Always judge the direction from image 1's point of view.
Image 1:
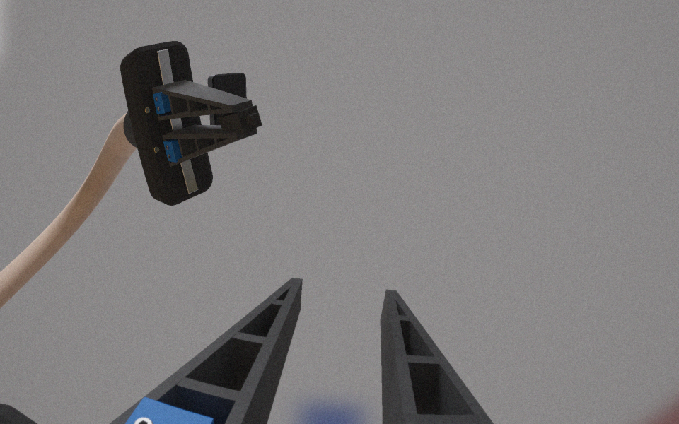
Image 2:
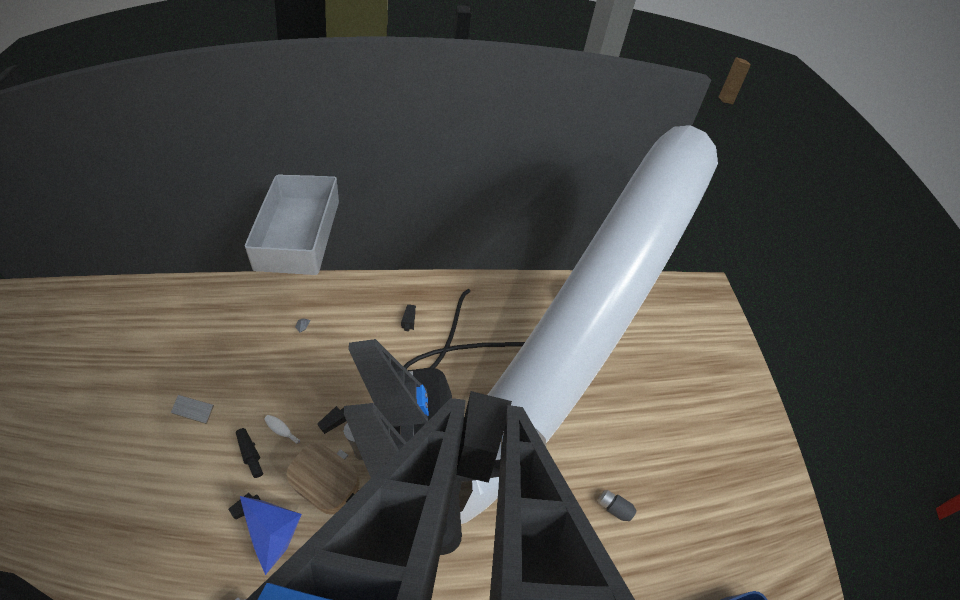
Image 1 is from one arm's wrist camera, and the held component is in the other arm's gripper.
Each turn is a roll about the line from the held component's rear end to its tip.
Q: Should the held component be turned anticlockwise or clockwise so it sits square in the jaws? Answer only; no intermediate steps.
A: Clockwise

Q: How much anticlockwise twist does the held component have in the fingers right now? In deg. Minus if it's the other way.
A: 7
